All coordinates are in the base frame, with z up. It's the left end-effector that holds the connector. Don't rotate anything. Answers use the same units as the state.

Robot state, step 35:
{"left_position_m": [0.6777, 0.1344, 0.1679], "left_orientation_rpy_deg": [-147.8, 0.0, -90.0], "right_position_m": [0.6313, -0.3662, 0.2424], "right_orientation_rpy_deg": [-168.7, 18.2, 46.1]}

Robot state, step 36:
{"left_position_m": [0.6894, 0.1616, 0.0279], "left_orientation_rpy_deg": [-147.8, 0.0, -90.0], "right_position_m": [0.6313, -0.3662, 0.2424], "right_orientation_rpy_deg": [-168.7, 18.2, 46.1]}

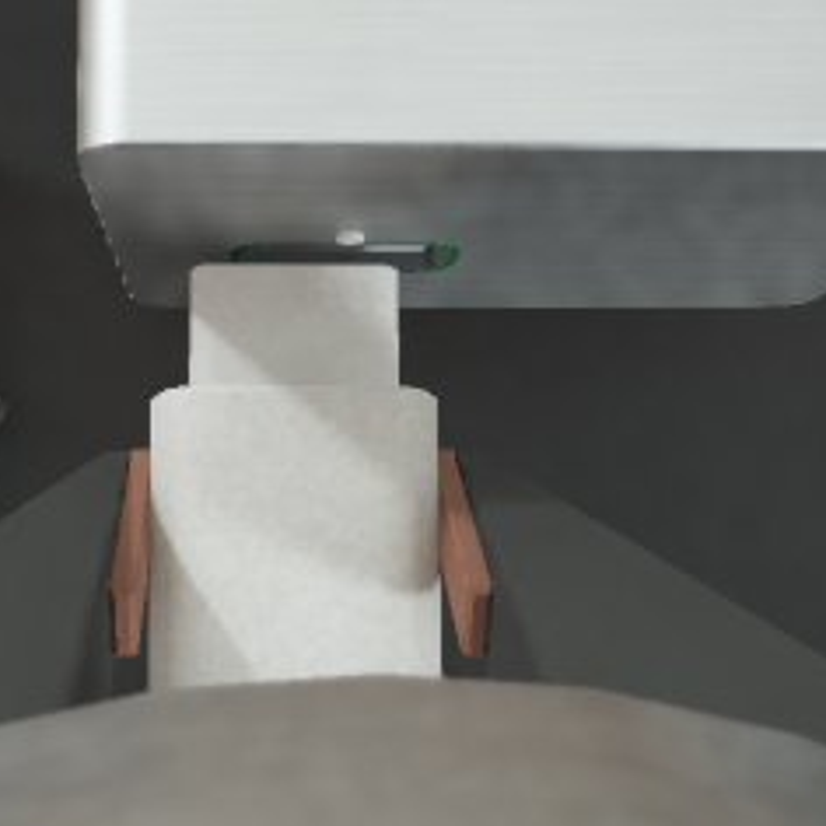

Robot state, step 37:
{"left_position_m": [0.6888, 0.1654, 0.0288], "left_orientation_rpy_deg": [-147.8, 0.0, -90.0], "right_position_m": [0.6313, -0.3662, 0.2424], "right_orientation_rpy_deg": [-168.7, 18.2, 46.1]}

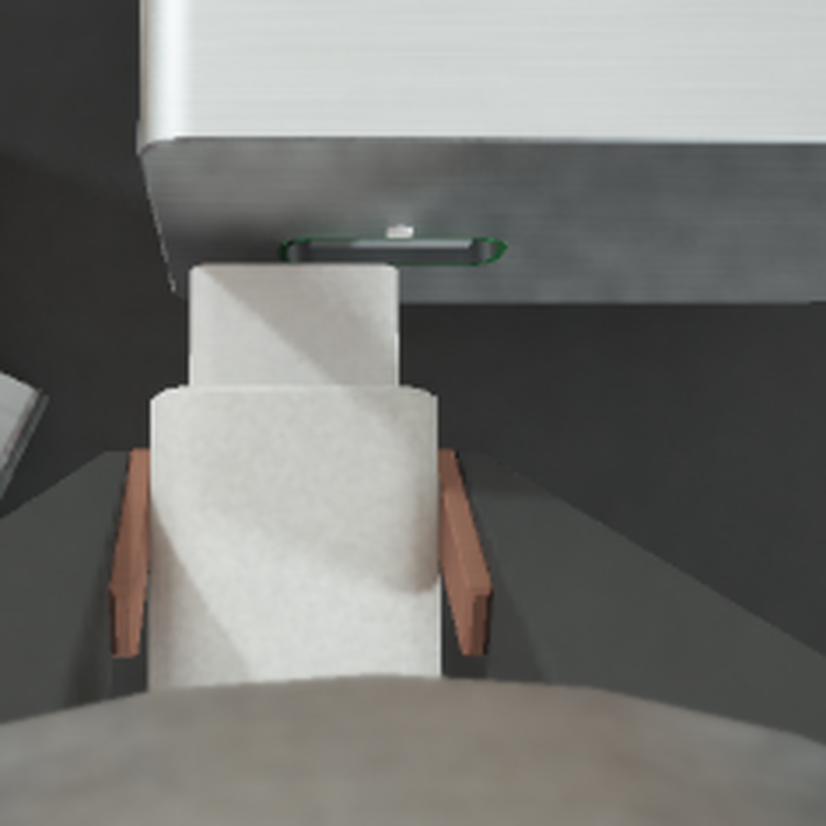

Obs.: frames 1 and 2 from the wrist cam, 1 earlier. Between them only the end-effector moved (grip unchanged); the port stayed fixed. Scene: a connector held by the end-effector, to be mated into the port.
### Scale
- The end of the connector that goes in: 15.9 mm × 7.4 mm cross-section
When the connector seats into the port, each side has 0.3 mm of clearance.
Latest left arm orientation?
[-147.8, 0.0, -90.0]
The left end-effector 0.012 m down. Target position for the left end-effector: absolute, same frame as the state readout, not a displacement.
[0.6888, 0.1654, 0.0168]
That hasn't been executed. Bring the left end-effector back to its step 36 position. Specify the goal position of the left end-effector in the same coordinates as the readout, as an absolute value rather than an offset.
[0.6894, 0.1616, 0.0279]
